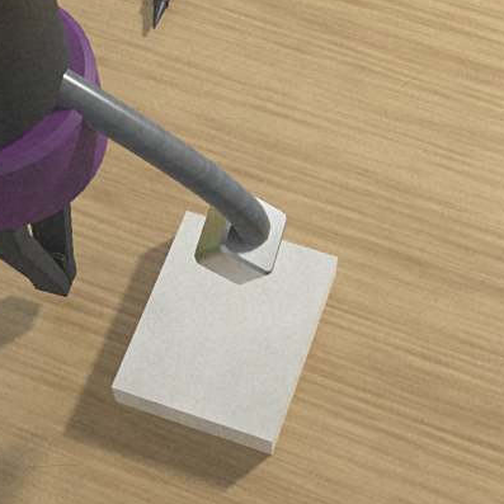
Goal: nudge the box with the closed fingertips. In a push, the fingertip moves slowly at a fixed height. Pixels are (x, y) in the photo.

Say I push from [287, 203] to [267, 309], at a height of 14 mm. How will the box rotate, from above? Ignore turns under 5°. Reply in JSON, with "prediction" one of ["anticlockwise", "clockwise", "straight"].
{"prediction": "clockwise"}
